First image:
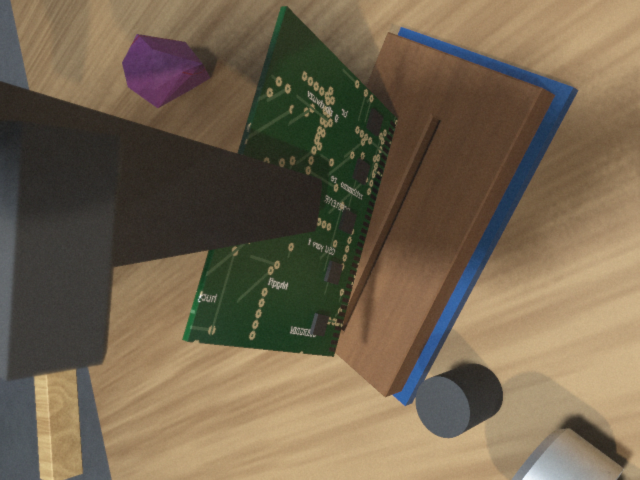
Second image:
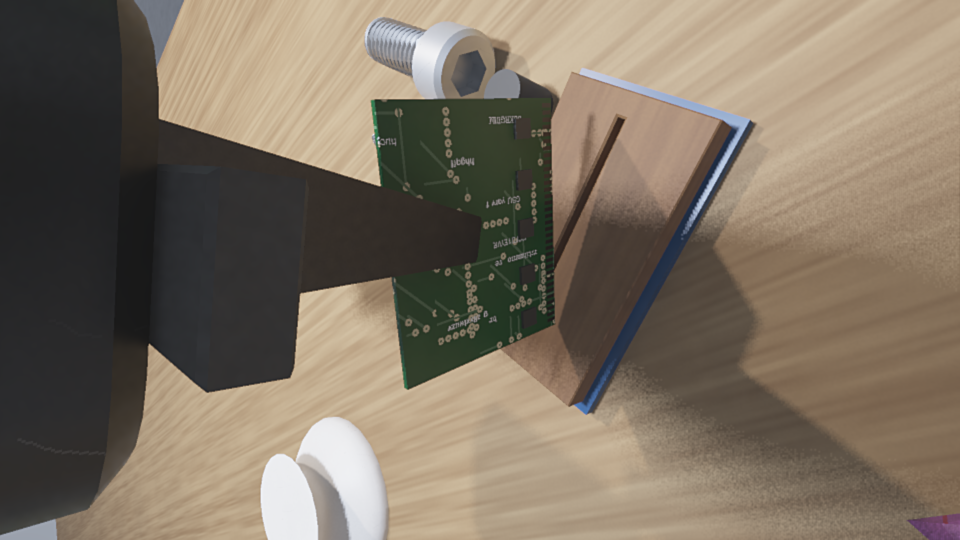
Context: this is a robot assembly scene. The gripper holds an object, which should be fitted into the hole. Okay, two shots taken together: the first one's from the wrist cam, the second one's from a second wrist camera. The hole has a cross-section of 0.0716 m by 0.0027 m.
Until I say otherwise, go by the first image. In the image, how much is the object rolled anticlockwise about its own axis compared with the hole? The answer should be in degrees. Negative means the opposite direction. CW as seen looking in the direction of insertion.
20
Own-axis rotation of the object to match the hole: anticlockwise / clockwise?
Clockwise
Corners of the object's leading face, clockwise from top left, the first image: (392, 123), (396, 124), (335, 352), (330, 350)
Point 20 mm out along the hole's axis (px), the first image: (342, 230)
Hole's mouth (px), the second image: (570, 224)
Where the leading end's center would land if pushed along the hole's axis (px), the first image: (385, 235)
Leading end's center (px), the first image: (364, 235)
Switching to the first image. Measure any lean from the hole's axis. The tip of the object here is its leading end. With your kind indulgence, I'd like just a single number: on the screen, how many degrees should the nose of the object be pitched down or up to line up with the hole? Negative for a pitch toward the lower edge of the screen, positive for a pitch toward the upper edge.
+13°
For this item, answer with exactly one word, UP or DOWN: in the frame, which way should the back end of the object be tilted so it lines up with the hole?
DOWN
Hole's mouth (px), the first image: (384, 231)
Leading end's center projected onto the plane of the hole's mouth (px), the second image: (569, 220)
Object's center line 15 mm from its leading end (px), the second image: (517, 226)
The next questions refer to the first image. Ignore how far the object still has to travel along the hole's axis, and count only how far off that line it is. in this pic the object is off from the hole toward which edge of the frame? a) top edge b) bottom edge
b
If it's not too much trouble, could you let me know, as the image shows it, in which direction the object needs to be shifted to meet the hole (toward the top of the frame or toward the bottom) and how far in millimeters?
Toward the top of the frame, 1.3 mm
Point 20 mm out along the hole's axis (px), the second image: (535, 219)
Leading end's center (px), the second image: (551, 218)
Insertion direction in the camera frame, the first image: [0.66, 0.00, 0.75]
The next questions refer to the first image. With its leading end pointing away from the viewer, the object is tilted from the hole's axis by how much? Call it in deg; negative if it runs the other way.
9
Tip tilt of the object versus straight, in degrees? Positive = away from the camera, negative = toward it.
+9°
